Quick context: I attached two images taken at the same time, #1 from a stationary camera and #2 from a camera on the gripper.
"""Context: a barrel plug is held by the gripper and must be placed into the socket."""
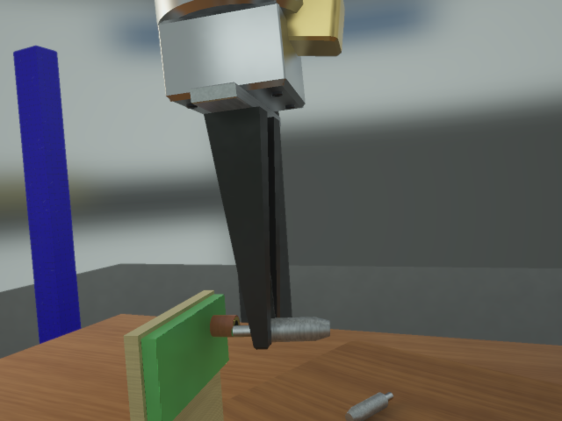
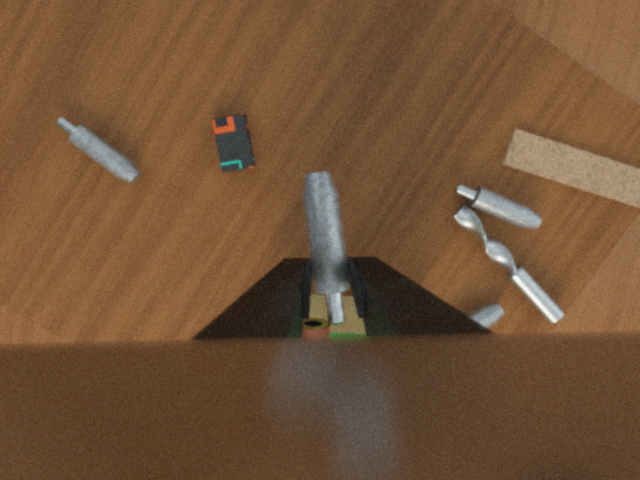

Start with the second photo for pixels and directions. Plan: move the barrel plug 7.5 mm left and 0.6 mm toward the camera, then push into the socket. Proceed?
No. Swing the barrel plug's rear end 10° right, pivoting on its tip. Then make that move, and slide it straight in.
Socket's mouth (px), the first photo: (236, 326)
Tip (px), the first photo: (232, 331)
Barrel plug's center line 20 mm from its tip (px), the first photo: (273, 330)
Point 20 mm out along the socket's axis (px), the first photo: (274, 326)
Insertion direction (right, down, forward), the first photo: [-0.97, 0.05, 0.25]
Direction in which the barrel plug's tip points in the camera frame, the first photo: [-1.00, 0.05, 0.07]
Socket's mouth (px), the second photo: (313, 323)
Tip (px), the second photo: (336, 322)
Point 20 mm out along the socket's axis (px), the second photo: (315, 261)
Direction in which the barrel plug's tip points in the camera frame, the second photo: [0.13, 0.98, 0.12]
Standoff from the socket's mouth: 0.5 mm
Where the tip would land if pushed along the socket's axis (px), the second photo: (336, 324)
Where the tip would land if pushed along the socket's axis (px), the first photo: (231, 331)

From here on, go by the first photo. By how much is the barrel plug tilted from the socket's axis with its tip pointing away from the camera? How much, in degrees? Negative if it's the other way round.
-10

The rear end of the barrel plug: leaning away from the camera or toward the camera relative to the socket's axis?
Away
